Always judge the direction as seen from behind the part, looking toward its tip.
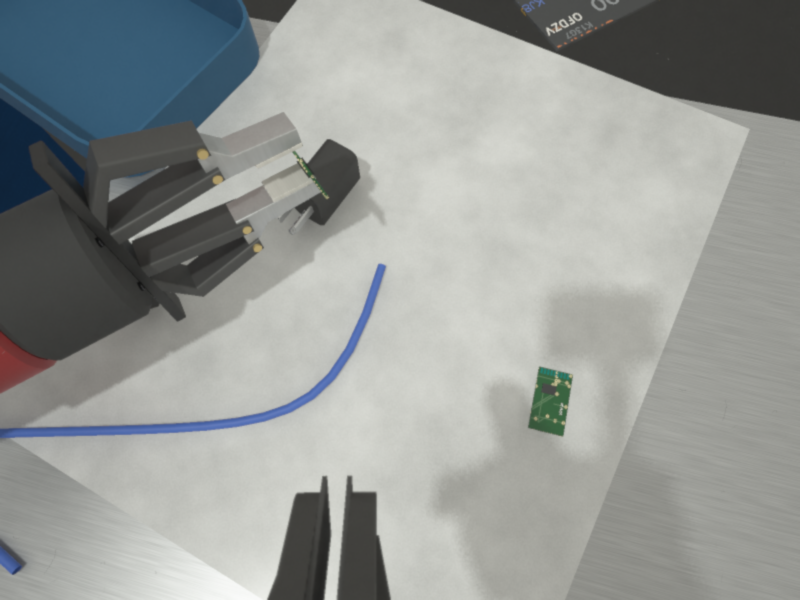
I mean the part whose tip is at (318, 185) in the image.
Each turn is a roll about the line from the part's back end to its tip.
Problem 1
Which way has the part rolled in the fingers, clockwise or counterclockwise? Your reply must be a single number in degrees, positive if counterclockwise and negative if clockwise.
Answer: -12
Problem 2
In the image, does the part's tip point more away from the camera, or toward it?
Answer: Toward
